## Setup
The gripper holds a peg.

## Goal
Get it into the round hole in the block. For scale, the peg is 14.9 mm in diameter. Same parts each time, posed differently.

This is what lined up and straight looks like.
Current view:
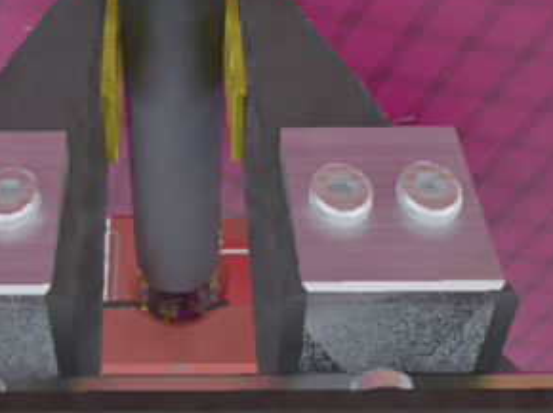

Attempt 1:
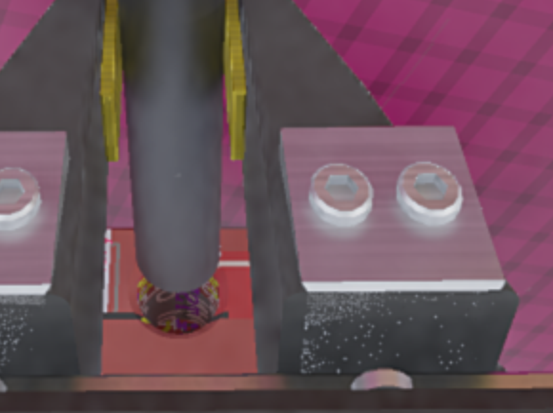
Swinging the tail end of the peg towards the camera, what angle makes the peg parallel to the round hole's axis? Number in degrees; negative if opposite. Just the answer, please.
0
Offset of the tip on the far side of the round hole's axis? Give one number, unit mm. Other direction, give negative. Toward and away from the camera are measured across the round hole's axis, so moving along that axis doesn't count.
0.1
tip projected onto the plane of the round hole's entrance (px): (178, 288)
